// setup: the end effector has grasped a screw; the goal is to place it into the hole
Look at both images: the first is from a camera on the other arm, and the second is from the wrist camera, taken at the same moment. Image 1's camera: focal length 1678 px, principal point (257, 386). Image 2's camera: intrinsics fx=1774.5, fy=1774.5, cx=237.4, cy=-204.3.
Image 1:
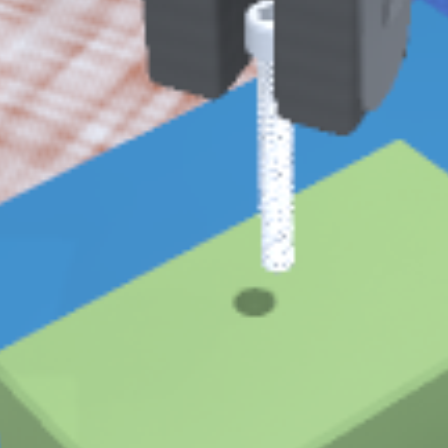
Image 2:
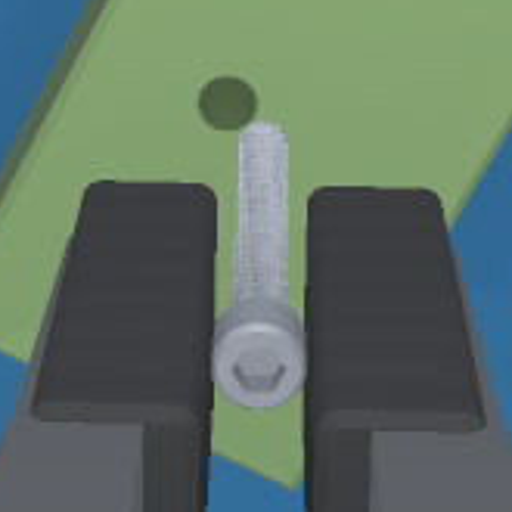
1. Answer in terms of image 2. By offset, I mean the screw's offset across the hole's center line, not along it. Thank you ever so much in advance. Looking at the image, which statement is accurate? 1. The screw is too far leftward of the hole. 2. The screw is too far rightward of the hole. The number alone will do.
2
